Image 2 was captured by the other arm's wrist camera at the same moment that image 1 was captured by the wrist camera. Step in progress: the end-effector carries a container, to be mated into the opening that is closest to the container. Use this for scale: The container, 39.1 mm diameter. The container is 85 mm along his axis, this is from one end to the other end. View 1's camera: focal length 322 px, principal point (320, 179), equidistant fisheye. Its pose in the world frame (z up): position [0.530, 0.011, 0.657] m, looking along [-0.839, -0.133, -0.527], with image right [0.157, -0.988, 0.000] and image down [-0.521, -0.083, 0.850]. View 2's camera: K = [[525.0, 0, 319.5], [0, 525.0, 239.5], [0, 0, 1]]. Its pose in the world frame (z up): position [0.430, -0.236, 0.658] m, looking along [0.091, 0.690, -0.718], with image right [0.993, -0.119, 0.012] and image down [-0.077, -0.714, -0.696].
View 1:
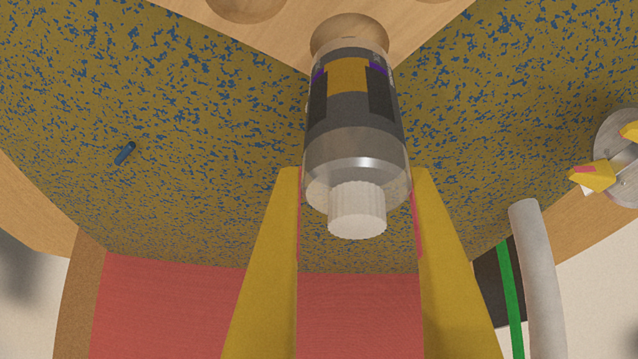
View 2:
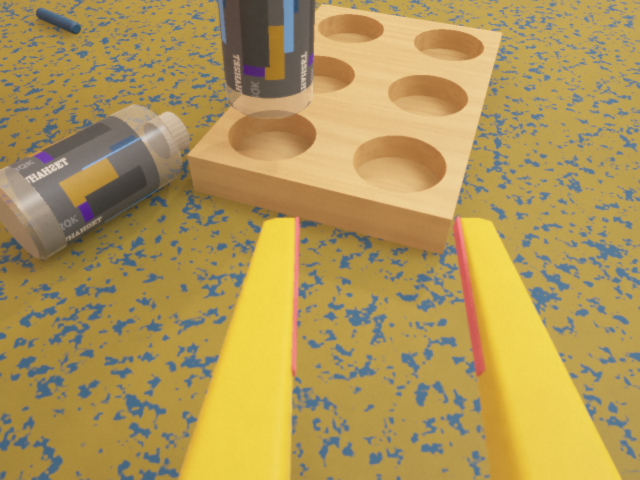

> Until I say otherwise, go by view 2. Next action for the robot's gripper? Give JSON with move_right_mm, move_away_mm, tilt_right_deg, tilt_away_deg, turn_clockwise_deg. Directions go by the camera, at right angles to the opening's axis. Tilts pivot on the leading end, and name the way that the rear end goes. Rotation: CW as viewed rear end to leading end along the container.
{"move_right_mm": 0.0, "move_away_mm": -0.6, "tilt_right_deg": -2, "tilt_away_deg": -2, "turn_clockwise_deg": 0}
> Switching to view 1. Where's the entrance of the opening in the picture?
(349, 46)
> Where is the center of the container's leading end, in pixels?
(350, 67)
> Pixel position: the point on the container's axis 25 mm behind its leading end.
(352, 101)
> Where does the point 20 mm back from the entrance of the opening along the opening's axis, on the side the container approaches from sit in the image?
(352, 69)
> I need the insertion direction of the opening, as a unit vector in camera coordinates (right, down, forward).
[0.00, -0.85, 0.53]
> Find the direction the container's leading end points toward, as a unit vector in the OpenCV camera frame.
[0.04, -0.83, 0.56]
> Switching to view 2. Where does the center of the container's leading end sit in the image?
(270, 99)
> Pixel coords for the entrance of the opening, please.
(272, 134)
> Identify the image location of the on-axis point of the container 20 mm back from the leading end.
(268, 57)
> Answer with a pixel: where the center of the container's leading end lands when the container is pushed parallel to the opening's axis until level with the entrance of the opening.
(272, 133)
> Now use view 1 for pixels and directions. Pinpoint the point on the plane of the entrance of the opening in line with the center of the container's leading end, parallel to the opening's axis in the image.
(348, 46)
